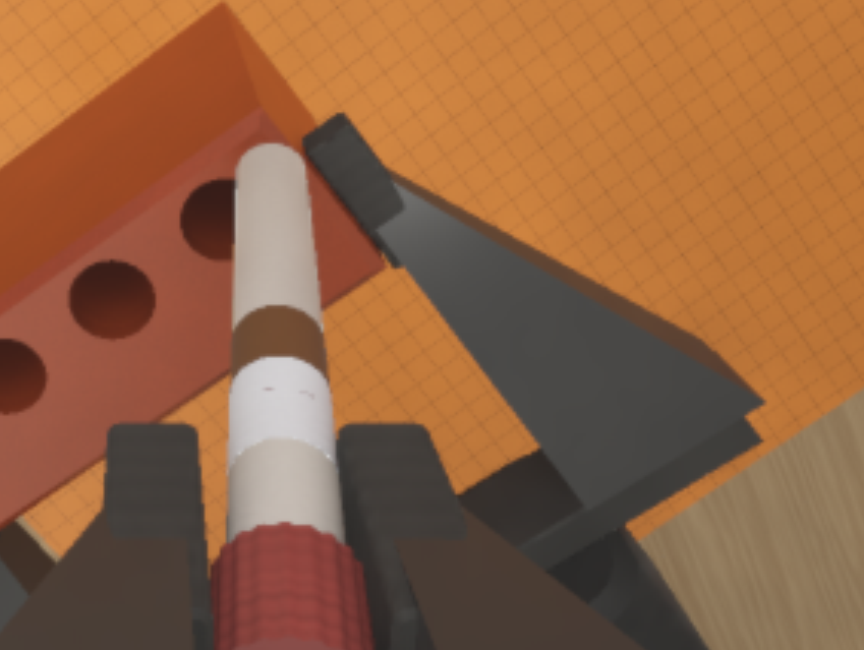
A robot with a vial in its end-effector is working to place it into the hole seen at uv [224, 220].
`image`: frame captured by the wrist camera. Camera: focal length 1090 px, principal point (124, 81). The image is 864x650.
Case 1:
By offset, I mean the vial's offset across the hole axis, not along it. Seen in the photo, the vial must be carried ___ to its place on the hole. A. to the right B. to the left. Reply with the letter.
B

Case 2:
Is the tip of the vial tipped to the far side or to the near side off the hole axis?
Near side

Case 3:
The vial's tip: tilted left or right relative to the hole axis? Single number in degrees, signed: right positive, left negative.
7

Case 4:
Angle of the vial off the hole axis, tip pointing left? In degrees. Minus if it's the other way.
-7

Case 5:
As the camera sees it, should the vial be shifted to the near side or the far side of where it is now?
the far side

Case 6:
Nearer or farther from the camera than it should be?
nearer
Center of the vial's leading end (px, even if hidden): (271, 171)
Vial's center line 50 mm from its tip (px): (280, 403)
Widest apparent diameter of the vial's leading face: 63 px
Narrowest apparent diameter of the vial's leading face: 56 px
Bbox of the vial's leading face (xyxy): [239, 143, 302, 199]
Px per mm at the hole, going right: 7.1
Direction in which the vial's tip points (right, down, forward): [0.11, -0.37, 0.92]
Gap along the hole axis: 0.7 mm
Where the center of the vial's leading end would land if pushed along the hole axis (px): (270, 170)
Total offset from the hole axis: 9.7 mm
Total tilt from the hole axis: 8°
